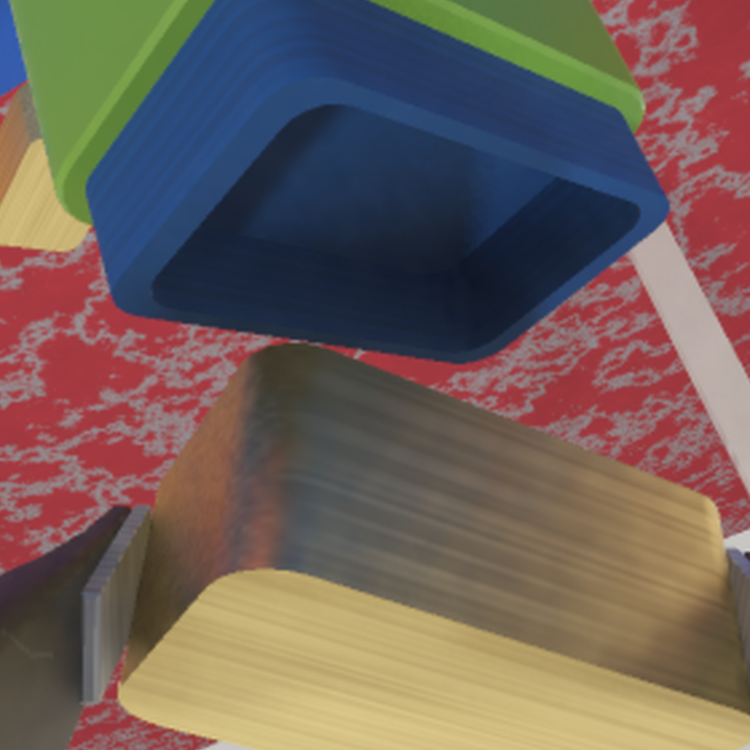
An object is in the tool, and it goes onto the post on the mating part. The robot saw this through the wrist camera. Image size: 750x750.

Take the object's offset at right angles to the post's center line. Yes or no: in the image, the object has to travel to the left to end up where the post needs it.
No

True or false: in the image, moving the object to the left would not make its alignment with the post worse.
False

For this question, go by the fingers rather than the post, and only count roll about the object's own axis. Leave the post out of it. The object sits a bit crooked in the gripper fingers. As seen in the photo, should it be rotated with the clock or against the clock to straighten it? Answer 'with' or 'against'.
against

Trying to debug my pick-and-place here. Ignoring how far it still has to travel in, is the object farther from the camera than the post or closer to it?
Farther

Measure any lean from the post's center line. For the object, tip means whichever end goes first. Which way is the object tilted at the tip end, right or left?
Right

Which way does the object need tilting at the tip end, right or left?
Left

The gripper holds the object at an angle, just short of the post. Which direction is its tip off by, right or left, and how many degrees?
Right, 16 degrees

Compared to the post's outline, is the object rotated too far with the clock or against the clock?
against

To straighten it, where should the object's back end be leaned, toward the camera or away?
It should be leaned away from the camera.

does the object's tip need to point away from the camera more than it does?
no

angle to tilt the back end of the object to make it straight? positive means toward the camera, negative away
-18°
